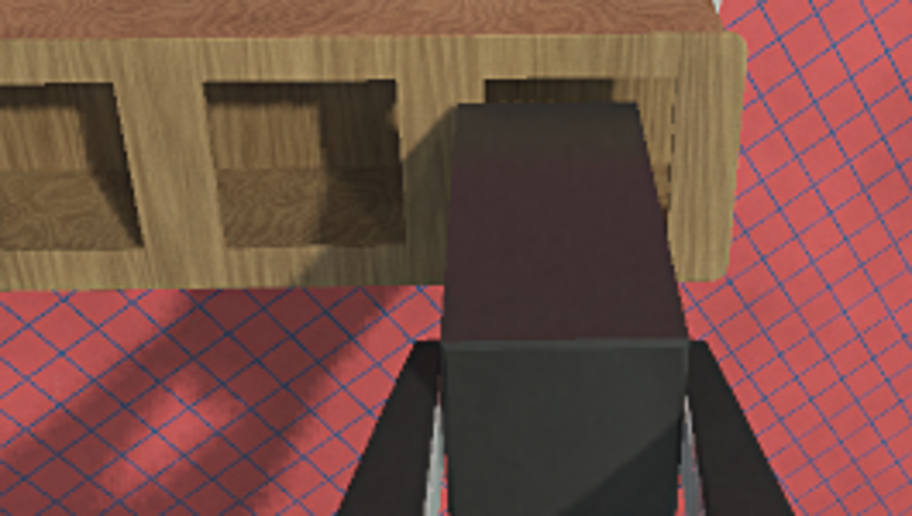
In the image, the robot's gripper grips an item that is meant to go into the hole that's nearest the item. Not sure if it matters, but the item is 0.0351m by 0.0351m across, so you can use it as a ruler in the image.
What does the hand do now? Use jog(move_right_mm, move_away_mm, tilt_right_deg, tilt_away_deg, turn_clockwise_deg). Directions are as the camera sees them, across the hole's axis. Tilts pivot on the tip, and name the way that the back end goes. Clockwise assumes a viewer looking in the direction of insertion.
jog(6.7, -2.3, 0, 0, 0)

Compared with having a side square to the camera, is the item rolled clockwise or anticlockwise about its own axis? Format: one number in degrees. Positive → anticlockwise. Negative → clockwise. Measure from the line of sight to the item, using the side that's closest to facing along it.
-3

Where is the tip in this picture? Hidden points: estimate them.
[547, 180]

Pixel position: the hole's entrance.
[578, 164]

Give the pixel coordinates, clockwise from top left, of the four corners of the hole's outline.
[483, 78], [676, 76], [666, 242], [487, 245]

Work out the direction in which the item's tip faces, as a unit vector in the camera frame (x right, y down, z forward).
[-0.03, -0.51, 0.86]

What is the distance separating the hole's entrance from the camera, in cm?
25.4 cm

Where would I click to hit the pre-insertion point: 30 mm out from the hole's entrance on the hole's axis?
[587, 238]

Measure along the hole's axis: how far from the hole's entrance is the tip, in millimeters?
1 mm

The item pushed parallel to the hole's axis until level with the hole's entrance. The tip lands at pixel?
[546, 177]
